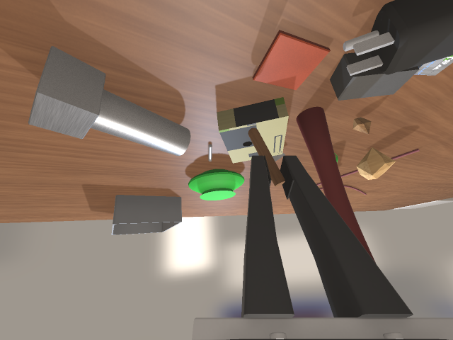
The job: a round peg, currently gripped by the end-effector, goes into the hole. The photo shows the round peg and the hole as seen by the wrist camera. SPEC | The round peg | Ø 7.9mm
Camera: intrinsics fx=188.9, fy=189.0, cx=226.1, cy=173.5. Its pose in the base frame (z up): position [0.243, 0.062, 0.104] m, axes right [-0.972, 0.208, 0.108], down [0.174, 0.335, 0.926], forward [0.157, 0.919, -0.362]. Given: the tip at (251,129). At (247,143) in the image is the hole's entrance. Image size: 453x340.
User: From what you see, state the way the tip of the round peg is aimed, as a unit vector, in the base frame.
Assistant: [0.26, -0.05, -0.96]

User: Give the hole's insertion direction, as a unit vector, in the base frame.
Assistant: [0.00, 0.00, -1.00]

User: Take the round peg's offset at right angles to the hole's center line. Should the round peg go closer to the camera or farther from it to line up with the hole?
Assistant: Farther

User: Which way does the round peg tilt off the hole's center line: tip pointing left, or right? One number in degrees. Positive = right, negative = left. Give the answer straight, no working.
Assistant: -15

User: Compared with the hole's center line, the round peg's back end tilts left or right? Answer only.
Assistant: Right

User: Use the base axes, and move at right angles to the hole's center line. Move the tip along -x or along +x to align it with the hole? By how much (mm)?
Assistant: 5.3 mm +x
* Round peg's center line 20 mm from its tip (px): (262,151)
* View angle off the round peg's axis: 61°
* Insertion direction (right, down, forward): [-0.11, -0.93, 0.36]
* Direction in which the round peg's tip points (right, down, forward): [-0.37, -0.86, 0.34]
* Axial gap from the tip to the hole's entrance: 5.2 mm
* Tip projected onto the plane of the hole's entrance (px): (250,123)
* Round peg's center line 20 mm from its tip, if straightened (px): (255,152)
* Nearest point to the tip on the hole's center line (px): (248,148)
